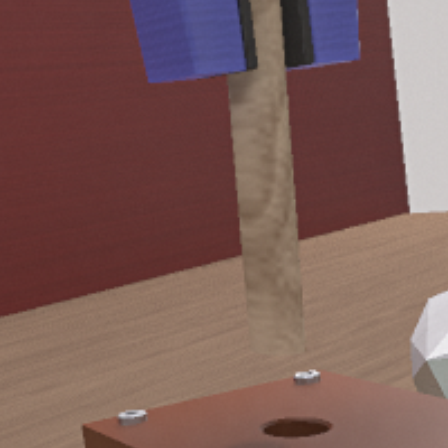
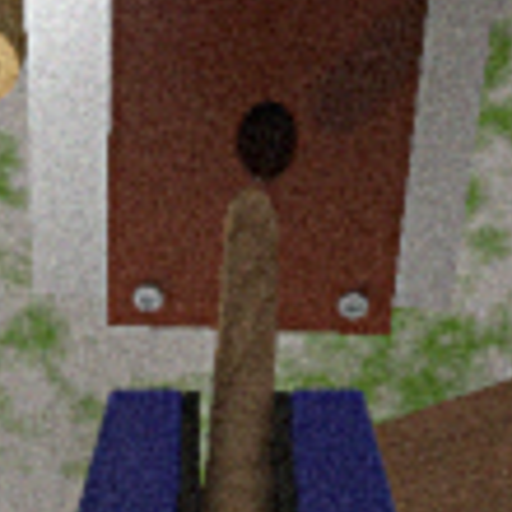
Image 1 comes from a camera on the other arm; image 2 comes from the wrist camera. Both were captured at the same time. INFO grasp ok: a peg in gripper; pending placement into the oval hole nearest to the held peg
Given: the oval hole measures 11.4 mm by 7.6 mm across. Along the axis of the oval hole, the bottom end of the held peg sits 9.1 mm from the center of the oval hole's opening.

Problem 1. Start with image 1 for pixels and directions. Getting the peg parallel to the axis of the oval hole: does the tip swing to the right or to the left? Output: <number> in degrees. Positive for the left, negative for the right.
-3
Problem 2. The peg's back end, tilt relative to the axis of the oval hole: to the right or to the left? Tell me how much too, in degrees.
right, 3 degrees
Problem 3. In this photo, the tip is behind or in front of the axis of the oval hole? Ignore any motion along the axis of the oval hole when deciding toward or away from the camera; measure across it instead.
behind
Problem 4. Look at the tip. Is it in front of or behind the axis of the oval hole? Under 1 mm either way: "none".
behind
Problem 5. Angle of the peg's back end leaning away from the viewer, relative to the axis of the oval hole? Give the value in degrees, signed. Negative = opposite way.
-1
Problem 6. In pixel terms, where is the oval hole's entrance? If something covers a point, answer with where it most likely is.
[295, 427]
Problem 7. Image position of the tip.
[278, 349]
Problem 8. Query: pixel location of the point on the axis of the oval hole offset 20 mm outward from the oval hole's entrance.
[275, 270]
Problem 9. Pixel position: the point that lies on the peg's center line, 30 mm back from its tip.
[259, 113]
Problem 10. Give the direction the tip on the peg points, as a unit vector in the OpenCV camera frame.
[0.06, 0.98, 0.21]
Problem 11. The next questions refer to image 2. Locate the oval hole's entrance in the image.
[267, 142]
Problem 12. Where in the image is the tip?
[251, 224]
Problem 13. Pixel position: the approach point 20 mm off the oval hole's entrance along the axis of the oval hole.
[272, 237]
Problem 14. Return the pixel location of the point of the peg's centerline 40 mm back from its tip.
[239, 482]
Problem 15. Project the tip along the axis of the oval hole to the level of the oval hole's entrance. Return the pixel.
[250, 182]
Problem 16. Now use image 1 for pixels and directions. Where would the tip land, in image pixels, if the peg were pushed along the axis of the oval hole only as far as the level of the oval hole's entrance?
[286, 417]
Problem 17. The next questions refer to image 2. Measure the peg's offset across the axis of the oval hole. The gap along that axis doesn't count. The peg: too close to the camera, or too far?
Too far
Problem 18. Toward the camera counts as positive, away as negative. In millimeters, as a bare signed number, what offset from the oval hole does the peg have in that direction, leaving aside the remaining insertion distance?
-6
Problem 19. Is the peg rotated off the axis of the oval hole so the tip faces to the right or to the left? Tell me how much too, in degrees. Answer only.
right, 2 degrees
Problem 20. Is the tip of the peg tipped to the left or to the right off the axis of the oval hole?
right
